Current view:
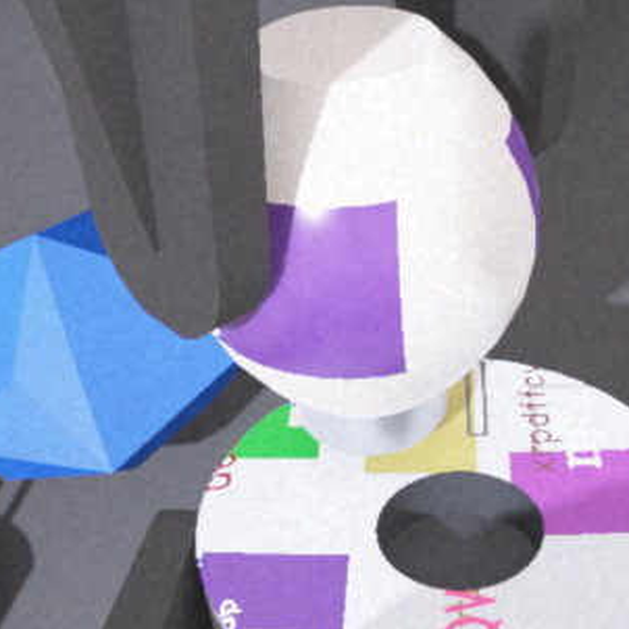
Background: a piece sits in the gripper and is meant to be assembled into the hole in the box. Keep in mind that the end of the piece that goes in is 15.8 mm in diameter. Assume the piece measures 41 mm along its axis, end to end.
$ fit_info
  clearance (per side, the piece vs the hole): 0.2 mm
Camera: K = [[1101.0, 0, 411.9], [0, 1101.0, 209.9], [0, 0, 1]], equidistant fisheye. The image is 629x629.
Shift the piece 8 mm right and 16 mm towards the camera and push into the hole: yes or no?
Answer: No. Swing the piece's rear end 2° away from the camera, pivoting on its tip. Then make that move, and push it straight in.
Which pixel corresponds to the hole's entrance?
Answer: (460, 527)
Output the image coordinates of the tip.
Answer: (372, 405)
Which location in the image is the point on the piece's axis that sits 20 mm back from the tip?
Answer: (358, 247)
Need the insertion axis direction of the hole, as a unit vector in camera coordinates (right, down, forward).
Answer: [0.03, 0.87, 0.49]
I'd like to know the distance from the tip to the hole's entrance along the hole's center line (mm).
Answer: 3
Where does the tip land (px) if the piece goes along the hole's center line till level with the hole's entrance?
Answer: (374, 426)
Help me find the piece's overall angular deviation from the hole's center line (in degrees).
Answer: 3
